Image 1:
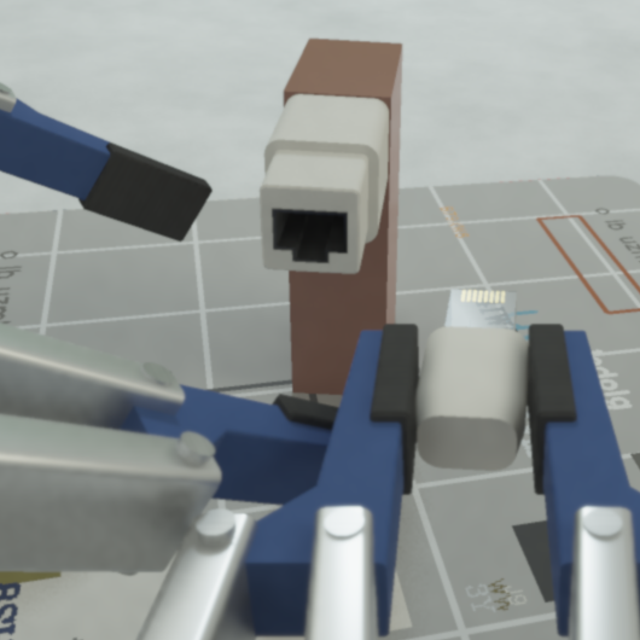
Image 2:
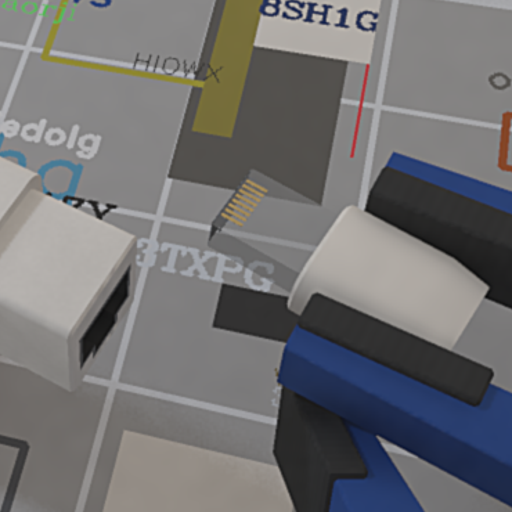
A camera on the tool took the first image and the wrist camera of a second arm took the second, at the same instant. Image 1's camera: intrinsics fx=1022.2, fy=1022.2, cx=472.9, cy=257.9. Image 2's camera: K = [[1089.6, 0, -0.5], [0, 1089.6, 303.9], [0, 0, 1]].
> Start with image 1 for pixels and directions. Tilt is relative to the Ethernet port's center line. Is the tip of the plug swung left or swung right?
It's swung right.

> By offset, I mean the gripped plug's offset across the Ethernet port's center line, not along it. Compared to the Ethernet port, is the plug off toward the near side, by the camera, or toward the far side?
Toward the far side, 8.3 mm.

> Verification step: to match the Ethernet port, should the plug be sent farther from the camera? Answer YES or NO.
NO

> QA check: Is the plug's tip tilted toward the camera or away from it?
The tip is tilted 3° toward the camera.

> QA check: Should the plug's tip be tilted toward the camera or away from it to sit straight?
The tip should be tilted 3° away from the camera.

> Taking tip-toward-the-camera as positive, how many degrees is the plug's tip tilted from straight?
3 degrees

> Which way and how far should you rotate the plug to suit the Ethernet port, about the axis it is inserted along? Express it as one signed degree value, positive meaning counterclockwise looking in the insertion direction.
-3°

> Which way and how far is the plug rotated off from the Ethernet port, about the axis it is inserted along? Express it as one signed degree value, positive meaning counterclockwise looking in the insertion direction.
+3°

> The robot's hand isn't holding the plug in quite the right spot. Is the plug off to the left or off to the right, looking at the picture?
It's off to the right.

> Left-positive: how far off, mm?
-32.4 mm

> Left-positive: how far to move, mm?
32.4 mm
